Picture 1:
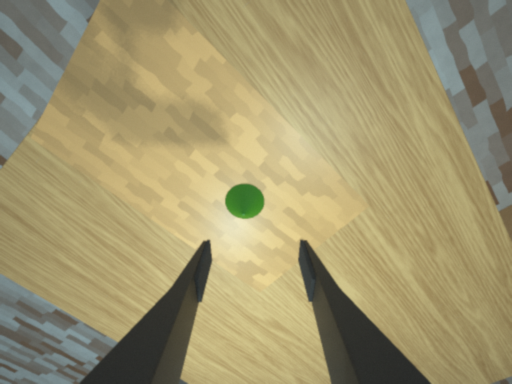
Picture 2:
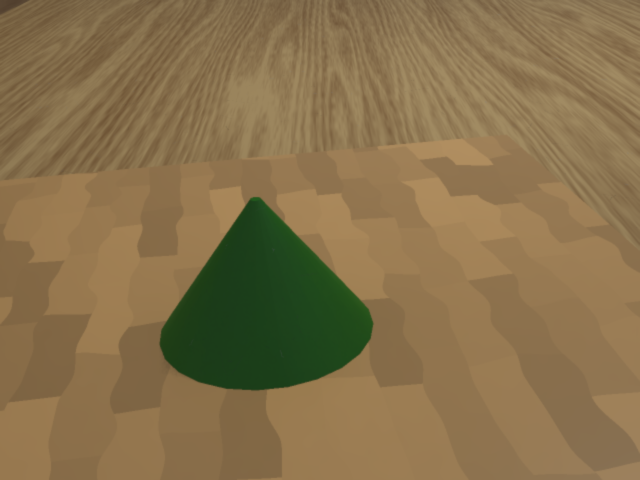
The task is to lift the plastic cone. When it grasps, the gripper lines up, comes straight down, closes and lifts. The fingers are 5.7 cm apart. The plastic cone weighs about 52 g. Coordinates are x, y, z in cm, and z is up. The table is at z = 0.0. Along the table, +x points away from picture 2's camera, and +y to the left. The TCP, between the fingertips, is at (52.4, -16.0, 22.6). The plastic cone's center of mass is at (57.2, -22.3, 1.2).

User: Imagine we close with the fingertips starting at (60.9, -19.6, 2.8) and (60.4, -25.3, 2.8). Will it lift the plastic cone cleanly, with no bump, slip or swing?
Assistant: No.
